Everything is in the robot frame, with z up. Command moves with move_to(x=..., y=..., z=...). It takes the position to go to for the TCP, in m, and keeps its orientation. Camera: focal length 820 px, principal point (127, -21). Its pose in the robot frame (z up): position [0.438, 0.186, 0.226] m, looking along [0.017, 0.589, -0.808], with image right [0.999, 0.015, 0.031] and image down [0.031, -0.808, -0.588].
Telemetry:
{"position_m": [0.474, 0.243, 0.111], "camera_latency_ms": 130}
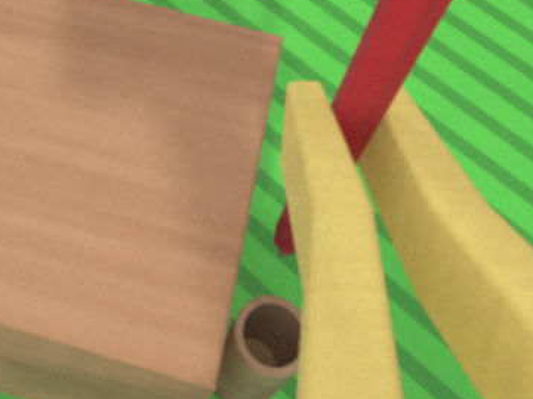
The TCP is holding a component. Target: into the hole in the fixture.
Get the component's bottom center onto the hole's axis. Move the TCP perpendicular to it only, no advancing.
move_to(x=0.472, y=0.228, z=0.111)
